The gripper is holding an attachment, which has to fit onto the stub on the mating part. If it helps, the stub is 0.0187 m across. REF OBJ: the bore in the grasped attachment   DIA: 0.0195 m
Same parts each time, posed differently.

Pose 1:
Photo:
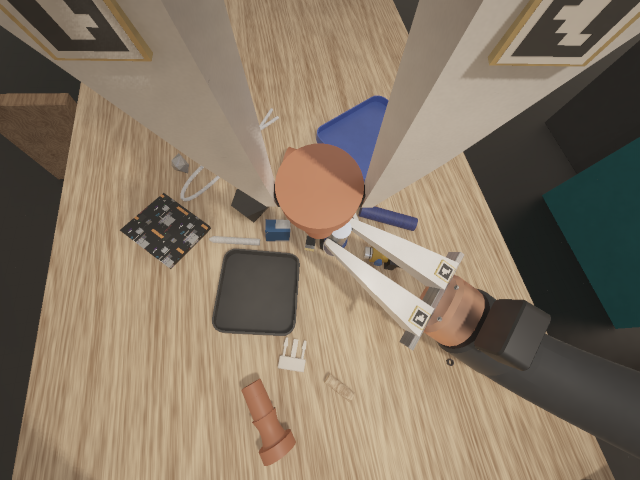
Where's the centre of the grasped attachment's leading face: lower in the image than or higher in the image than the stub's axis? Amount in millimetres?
higher, 0.6 mm

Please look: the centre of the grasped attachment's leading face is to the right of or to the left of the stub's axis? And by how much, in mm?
left, 19.1 mm

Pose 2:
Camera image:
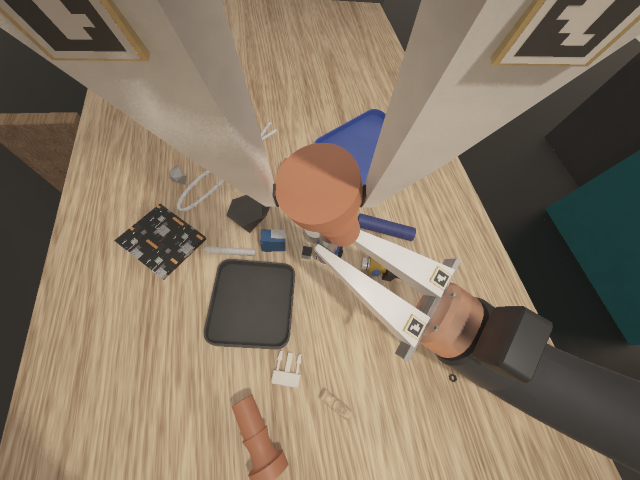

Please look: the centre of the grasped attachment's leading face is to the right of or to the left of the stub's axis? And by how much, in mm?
right, 9.5 mm

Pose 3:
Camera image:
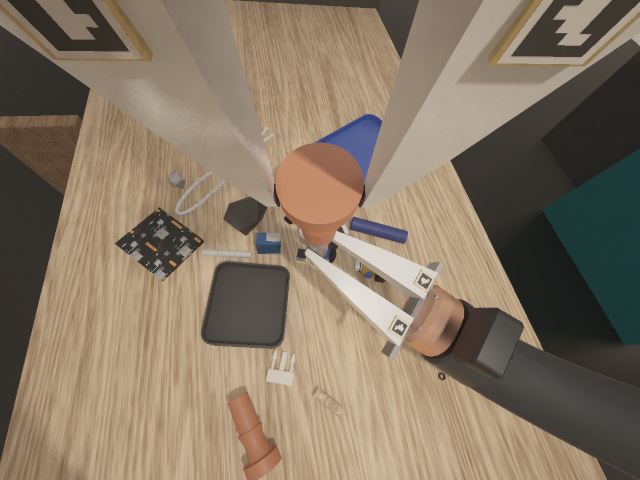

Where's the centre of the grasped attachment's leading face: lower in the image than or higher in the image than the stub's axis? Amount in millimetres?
0.0 mm

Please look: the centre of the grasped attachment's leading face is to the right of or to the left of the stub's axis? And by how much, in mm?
0.0 mm

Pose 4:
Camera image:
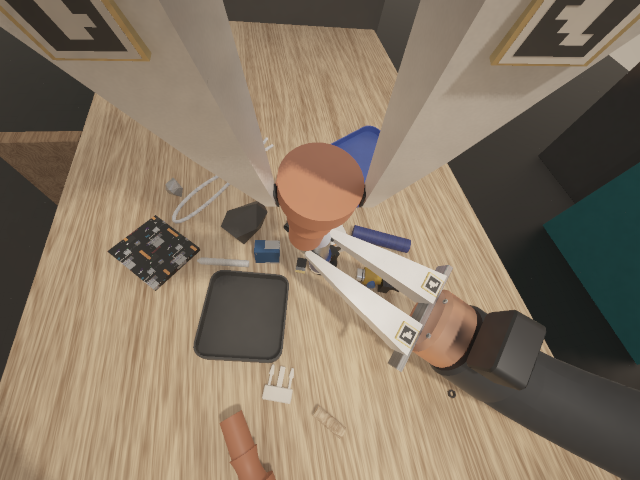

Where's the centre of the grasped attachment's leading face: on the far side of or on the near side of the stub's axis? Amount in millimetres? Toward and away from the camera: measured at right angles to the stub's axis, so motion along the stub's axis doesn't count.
near side, 1.2 mm

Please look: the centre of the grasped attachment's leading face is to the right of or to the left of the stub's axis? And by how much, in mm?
left, 11.4 mm

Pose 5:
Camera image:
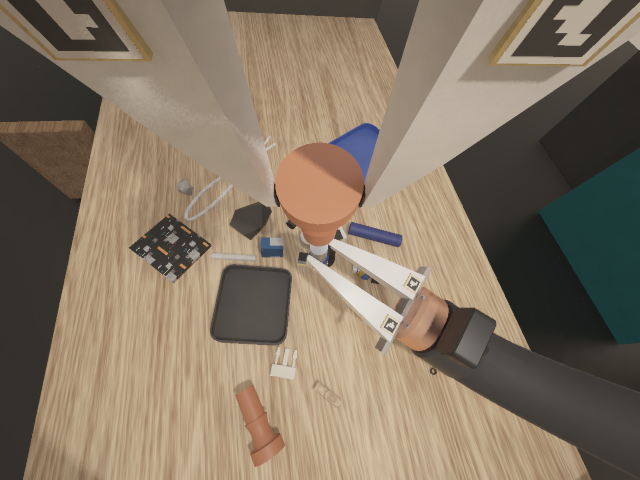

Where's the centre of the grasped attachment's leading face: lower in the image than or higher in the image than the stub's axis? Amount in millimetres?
0.0 mm

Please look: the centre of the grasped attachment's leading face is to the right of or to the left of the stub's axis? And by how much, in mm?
0.0 mm

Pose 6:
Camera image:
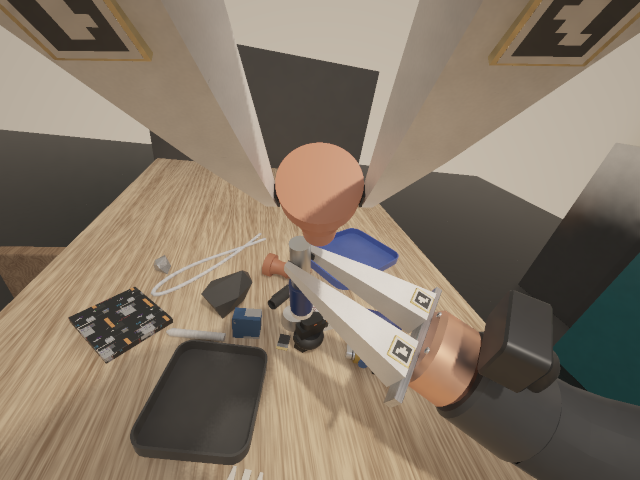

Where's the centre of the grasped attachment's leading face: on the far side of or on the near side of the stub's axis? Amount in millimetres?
near side, 0.5 mm

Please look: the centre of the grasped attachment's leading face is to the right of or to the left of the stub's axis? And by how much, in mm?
right, 15.8 mm

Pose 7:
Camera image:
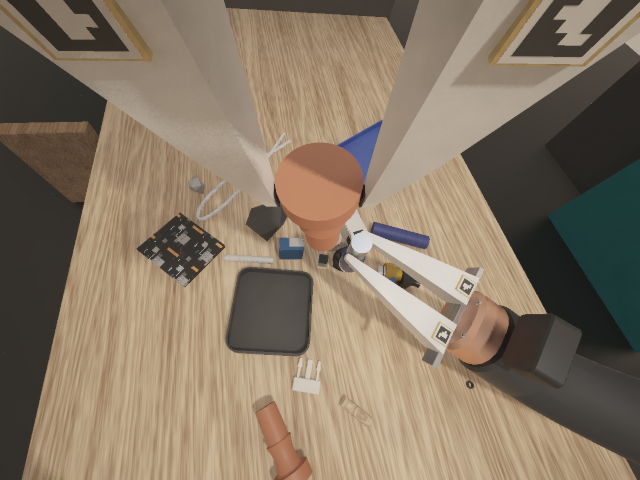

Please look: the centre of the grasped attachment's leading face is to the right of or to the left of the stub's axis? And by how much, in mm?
left, 33.2 mm

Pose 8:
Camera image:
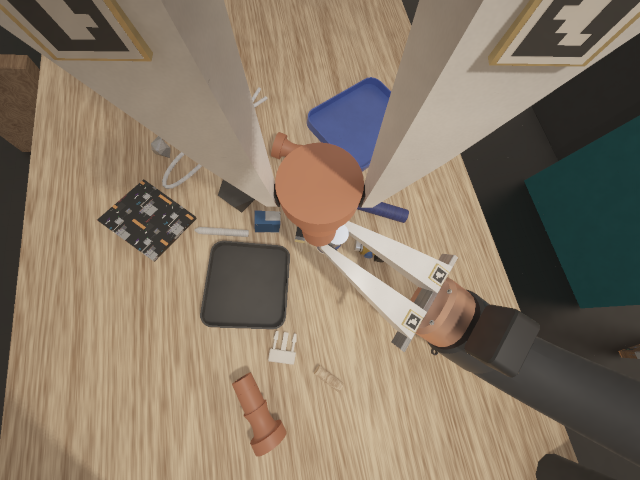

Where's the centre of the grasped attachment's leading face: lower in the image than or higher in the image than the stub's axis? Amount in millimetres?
higher, 1.4 mm

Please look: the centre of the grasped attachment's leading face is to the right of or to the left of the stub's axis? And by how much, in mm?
left, 16.3 mm
